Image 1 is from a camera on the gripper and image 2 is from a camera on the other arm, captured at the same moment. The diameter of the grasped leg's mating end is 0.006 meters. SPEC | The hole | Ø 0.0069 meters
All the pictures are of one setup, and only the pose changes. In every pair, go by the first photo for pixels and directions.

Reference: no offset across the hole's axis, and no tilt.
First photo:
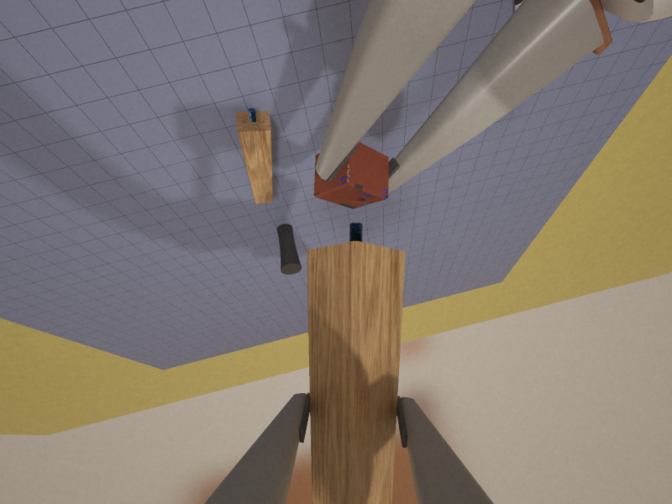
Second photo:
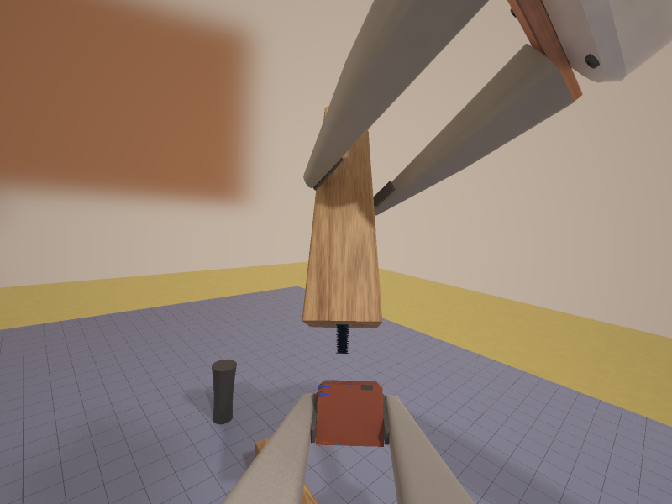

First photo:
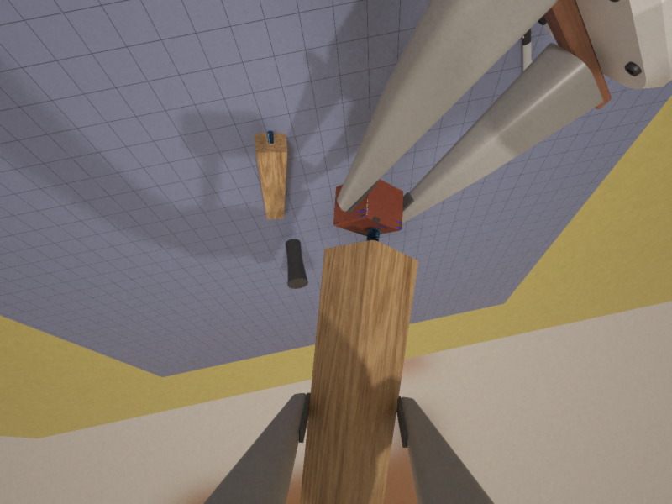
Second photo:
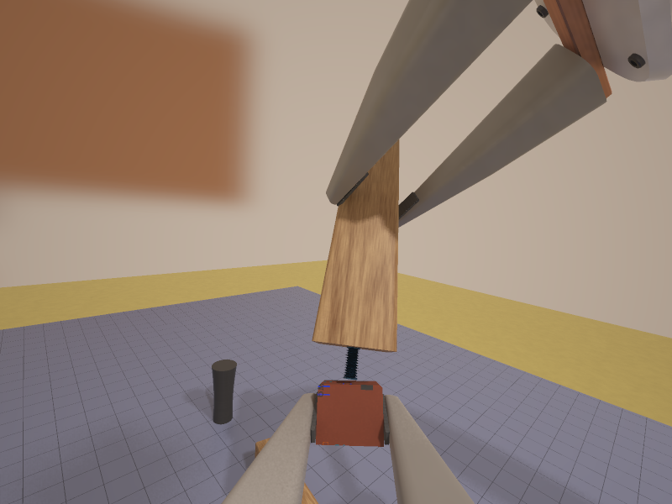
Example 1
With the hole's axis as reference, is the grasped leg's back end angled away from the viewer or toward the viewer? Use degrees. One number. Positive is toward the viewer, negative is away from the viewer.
4
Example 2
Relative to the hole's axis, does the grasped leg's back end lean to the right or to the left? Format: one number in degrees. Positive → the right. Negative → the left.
-4
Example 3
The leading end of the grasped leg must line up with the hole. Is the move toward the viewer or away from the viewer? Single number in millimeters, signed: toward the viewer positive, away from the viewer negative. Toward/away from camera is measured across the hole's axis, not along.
-5.2
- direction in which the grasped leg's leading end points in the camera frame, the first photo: [0.14, -0.95, 0.28]

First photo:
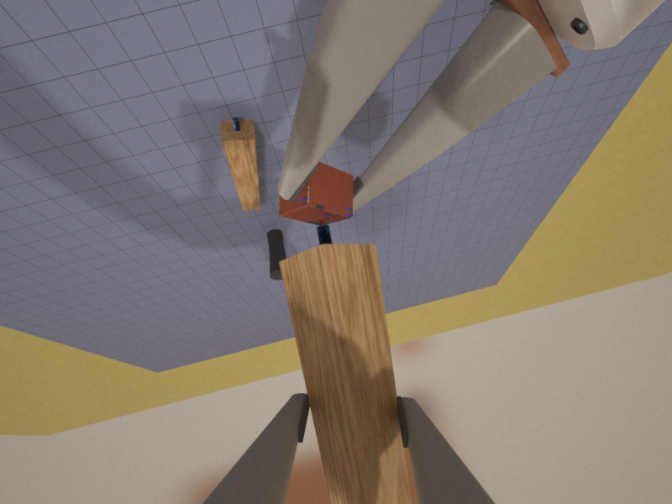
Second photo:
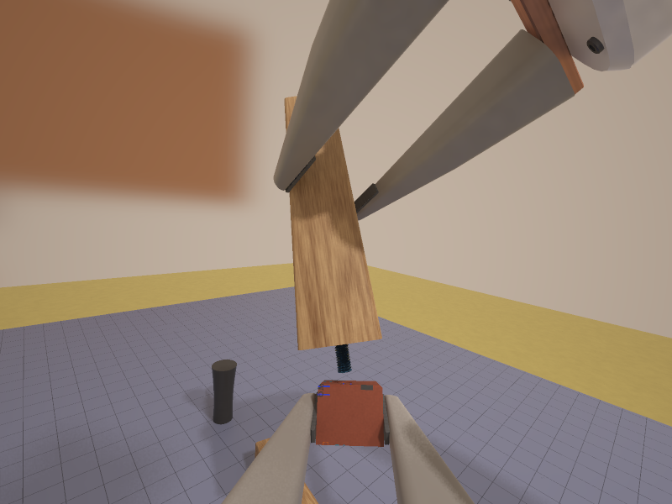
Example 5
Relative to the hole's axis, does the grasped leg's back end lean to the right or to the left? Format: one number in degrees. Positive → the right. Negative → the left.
12
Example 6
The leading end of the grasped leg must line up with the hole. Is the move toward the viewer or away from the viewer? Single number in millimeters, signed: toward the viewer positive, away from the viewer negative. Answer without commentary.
-2.8
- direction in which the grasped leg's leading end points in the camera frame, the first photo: [-0.18, -0.97, 0.17]
